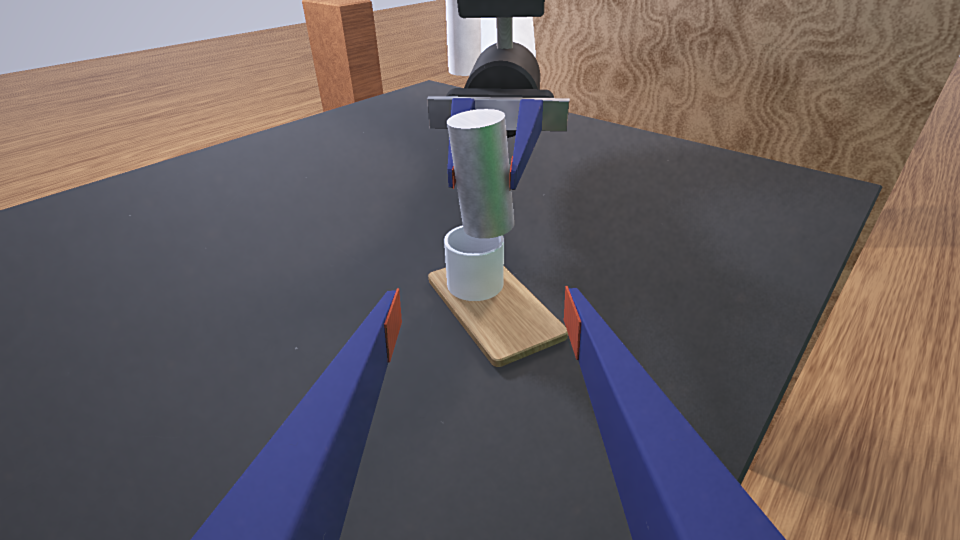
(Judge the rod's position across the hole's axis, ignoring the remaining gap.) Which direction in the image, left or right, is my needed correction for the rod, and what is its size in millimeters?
Left, 9.4 mm

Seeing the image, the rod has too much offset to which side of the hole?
The right

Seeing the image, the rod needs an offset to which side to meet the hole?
The left

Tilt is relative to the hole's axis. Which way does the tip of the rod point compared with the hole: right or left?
Right

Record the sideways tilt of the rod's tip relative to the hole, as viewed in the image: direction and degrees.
Right, 6°
